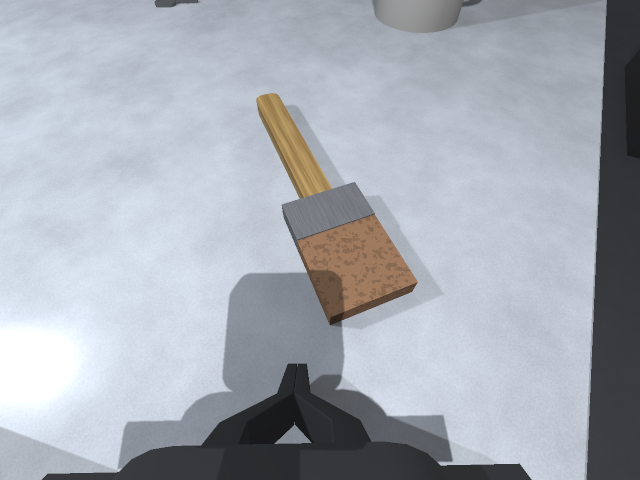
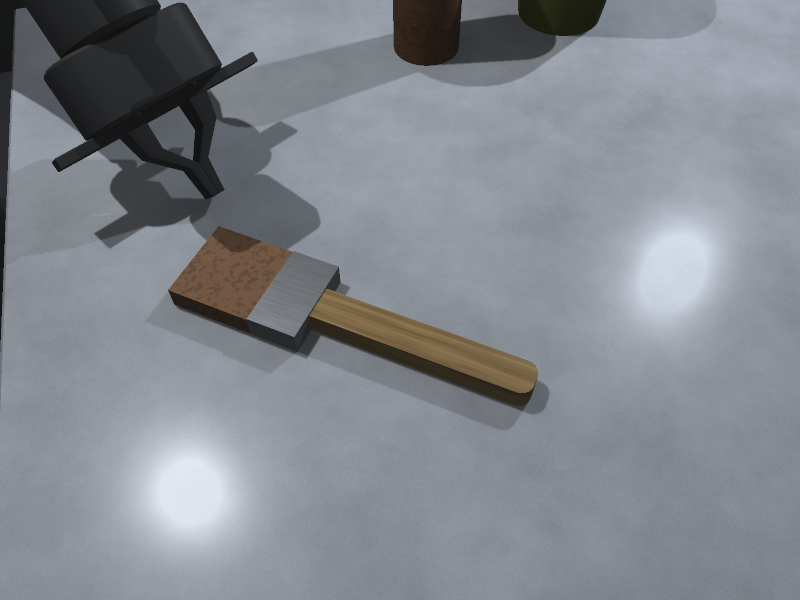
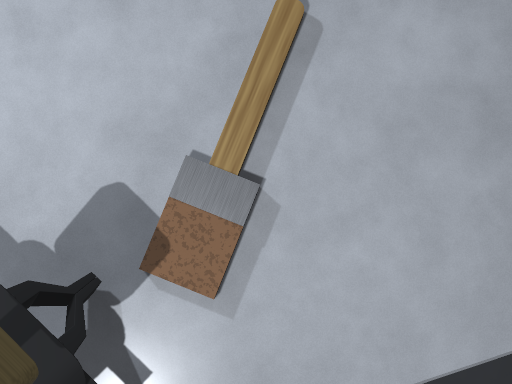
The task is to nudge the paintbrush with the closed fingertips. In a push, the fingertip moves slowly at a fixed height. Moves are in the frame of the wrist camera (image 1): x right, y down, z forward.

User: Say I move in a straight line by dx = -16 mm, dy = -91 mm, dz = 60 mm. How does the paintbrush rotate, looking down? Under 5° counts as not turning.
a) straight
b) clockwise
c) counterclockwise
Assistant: a
